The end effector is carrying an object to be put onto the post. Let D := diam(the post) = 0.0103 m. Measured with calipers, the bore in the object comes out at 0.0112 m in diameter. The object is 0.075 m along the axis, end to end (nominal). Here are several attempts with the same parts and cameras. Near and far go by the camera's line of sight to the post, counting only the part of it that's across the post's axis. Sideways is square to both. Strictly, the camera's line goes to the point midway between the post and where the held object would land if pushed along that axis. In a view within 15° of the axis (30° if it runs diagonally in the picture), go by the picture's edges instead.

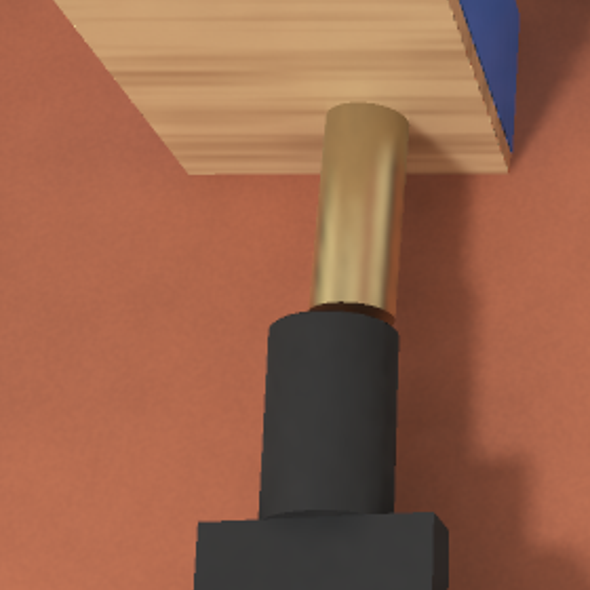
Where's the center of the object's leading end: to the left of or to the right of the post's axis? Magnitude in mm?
left, 2 mm

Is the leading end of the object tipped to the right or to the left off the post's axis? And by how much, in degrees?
left, 2°

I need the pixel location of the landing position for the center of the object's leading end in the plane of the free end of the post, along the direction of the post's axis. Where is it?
(336, 313)

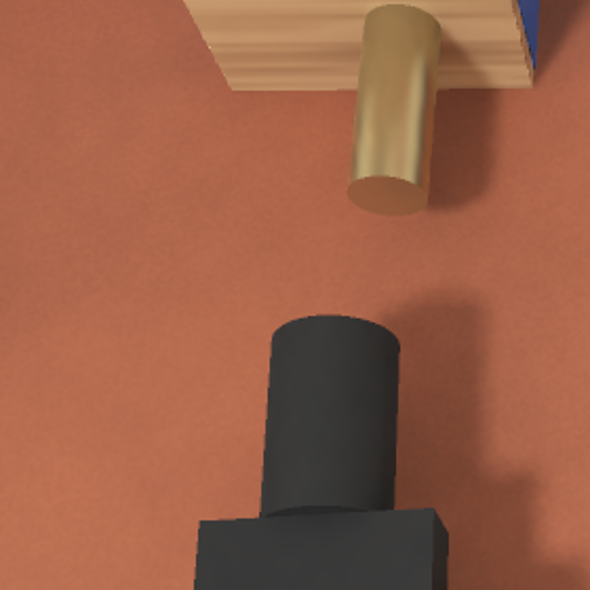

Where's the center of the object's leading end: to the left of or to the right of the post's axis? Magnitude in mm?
left, 4 mm

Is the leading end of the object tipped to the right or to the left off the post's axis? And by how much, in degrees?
left, 3°

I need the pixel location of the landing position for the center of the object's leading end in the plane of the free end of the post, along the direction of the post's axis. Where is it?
(352, 181)

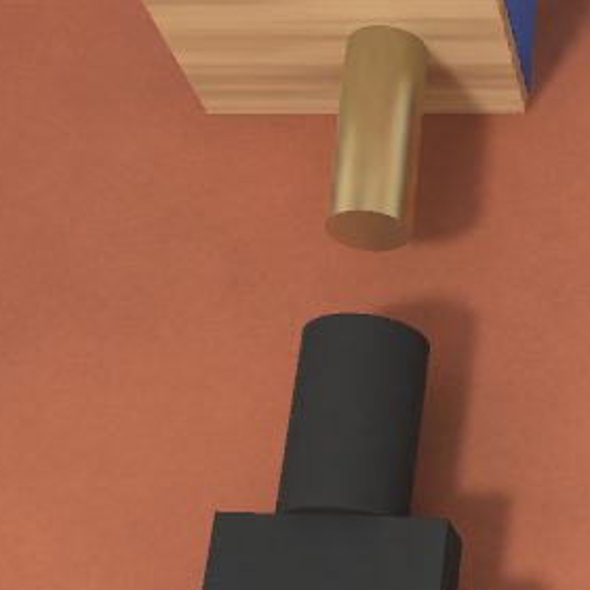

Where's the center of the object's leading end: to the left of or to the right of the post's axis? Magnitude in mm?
right, 1 mm

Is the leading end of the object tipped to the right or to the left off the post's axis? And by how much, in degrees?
right, 2°

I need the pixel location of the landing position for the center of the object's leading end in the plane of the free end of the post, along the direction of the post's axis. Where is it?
(376, 251)

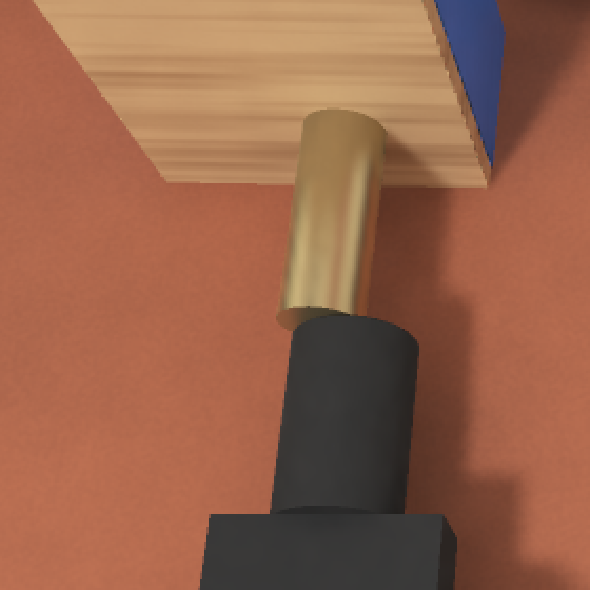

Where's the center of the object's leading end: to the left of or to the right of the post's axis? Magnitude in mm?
right, 4 mm

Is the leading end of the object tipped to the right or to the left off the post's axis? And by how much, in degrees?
left, 1°

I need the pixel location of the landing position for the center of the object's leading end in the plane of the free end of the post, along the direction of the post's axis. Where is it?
(356, 337)

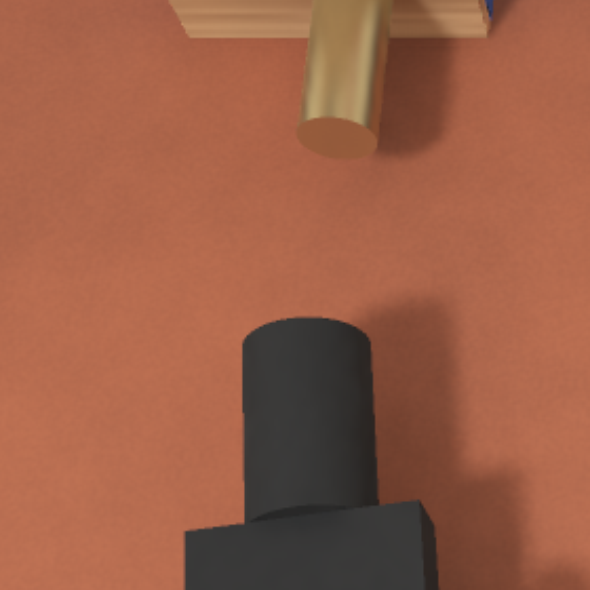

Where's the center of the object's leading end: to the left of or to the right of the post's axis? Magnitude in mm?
left, 1 mm

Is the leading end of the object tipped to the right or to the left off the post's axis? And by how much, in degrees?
left, 7°

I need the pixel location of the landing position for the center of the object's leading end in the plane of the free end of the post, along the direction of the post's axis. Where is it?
(332, 131)

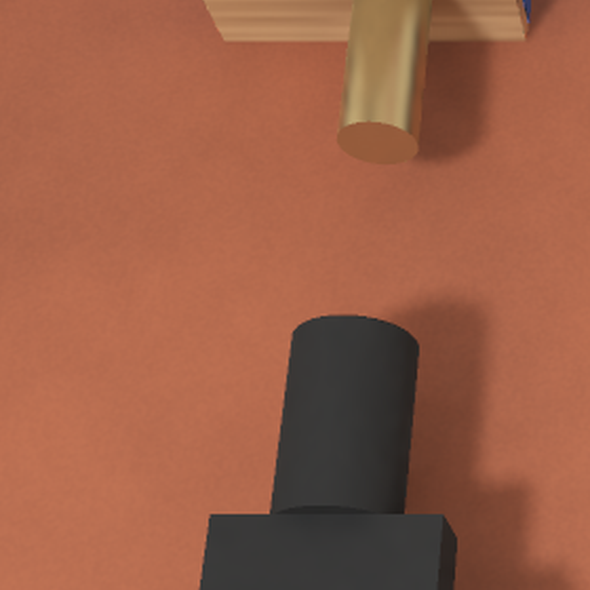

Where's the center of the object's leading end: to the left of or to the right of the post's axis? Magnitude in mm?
0 mm

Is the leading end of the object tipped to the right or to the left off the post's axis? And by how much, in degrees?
0°

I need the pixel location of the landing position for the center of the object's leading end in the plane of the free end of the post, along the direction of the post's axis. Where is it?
(377, 143)

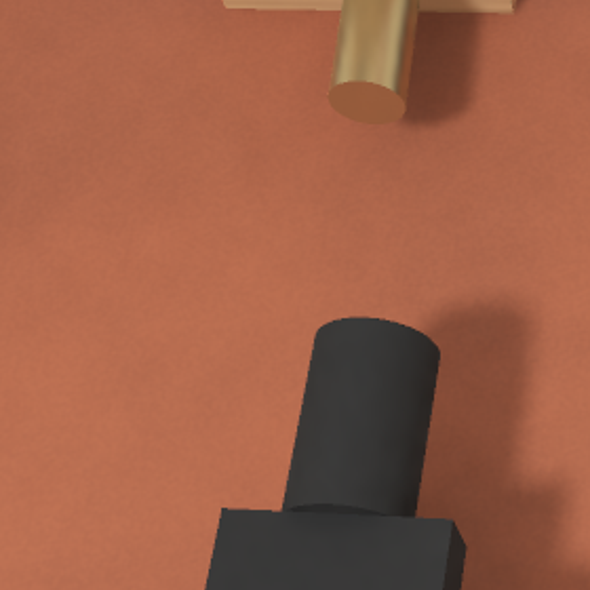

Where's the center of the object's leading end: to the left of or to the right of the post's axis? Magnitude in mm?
right, 6 mm

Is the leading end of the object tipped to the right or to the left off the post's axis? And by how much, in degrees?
right, 2°

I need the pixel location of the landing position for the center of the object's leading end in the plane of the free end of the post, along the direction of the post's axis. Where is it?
(413, 80)

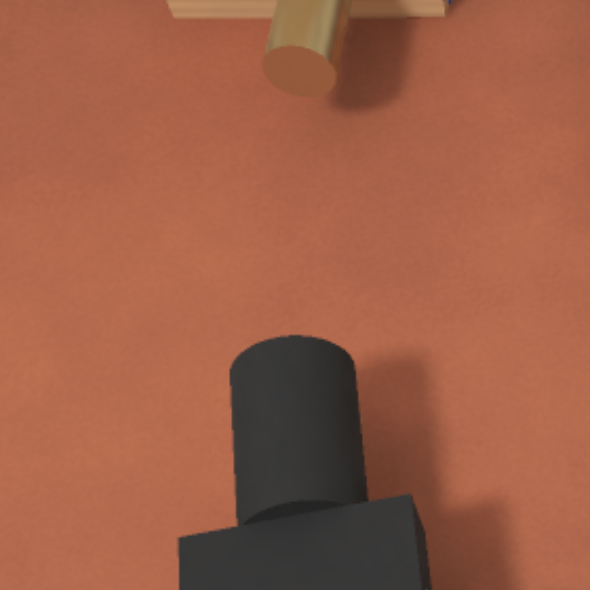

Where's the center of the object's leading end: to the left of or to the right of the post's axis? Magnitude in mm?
right, 7 mm

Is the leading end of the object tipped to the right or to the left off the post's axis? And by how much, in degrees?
left, 11°

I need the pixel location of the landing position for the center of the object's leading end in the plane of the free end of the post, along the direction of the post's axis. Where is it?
(349, 73)
